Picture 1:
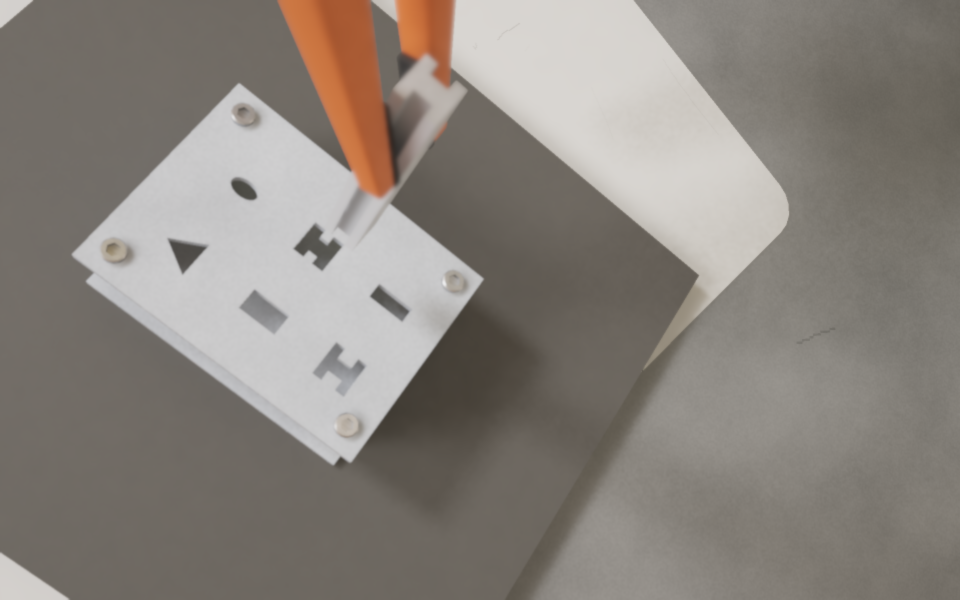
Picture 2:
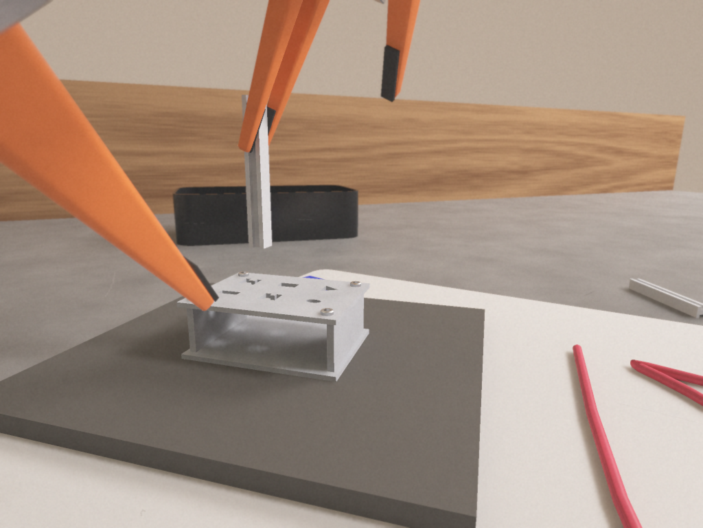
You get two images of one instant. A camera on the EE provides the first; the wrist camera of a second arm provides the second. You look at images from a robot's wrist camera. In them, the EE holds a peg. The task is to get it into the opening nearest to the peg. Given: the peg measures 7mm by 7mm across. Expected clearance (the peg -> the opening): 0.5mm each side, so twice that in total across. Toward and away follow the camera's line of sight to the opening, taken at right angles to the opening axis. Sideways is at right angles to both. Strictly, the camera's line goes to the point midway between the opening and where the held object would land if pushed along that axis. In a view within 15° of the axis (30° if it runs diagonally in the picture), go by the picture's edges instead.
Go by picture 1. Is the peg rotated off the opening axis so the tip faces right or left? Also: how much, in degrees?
0°

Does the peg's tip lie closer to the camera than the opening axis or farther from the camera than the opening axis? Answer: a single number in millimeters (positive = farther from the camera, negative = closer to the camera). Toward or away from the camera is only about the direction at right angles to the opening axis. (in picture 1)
0

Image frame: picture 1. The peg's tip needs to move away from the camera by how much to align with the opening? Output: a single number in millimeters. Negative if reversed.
0

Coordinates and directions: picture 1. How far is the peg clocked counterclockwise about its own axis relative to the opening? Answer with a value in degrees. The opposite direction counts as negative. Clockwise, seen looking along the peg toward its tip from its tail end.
-2

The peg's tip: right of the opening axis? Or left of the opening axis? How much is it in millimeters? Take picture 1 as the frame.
3 mm right

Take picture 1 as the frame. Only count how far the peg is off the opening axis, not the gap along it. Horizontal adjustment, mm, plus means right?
-3 mm
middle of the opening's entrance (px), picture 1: [318, 246]
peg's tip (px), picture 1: [349, 226]
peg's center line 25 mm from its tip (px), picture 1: [375, 183]
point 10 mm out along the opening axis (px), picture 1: [325, 233]
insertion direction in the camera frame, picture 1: [-0.32, 0.21, 0.92]
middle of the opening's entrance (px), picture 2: [270, 296]
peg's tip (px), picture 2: [260, 246]
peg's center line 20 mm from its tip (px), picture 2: [258, 199]
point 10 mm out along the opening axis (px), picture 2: [269, 274]
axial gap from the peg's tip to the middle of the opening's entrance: 22 mm
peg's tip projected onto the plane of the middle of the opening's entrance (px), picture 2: [262, 296]
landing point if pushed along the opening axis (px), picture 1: [332, 255]

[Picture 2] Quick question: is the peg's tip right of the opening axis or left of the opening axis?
left

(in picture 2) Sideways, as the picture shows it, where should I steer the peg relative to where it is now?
Further right
